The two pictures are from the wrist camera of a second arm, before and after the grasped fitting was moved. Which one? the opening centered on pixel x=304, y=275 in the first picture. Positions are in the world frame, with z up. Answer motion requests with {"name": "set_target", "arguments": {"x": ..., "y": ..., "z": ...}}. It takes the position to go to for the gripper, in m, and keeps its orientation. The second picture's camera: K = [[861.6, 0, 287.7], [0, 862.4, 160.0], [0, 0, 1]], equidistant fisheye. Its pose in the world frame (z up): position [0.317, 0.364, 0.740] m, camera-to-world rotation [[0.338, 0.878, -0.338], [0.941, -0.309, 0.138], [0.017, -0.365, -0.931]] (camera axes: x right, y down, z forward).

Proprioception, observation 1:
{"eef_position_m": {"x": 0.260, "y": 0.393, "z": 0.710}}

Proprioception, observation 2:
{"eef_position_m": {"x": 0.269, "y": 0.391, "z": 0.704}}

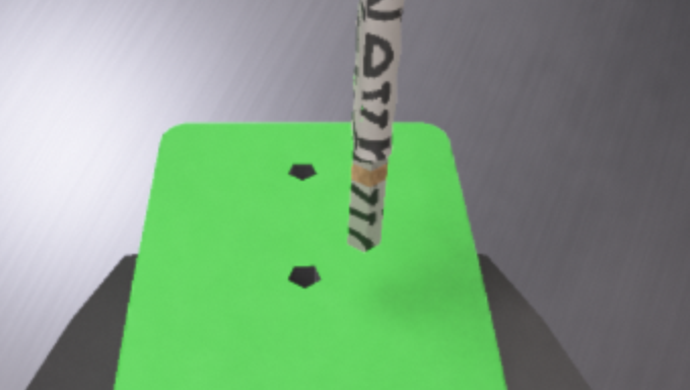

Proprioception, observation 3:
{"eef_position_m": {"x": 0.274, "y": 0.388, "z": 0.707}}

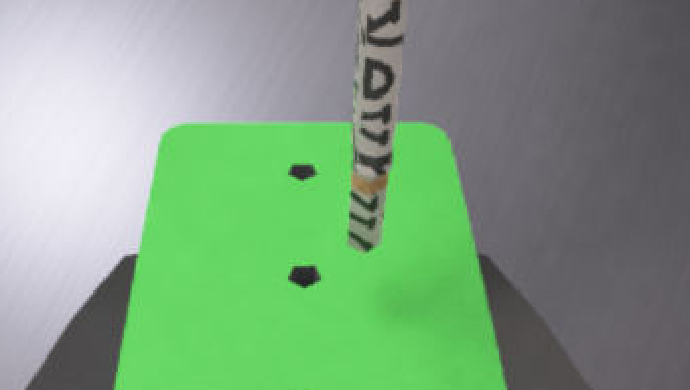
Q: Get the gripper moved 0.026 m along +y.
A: {"name": "set_target", "arguments": {"x": 0.274, "y": 0.414, "z": 0.707}}
